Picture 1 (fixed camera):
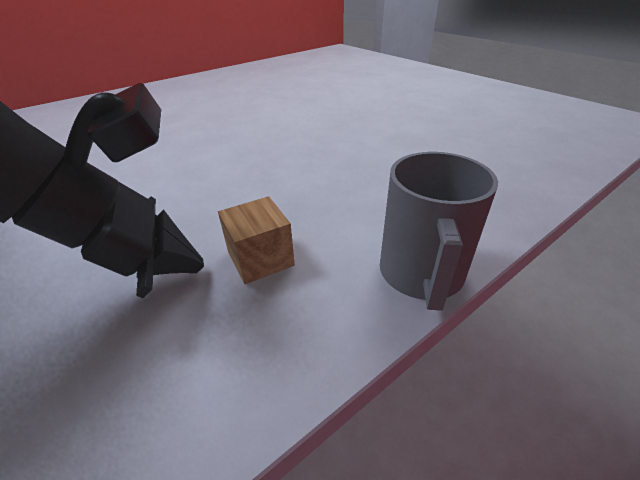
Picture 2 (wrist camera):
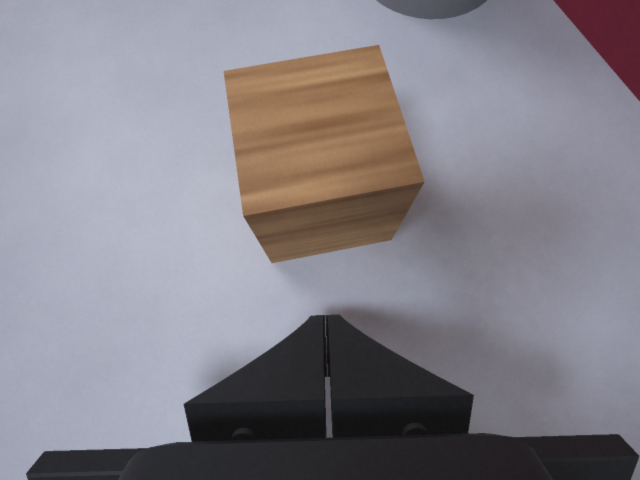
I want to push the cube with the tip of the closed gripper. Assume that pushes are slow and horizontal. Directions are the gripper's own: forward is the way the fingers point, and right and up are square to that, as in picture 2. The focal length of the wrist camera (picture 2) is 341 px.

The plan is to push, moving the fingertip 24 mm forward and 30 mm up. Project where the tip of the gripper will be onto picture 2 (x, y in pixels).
[321, 229]

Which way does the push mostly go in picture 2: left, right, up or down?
up

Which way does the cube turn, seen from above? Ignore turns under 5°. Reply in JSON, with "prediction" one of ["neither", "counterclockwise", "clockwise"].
{"prediction": "neither"}

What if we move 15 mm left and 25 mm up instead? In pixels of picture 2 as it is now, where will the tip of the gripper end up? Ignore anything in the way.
[279, 267]
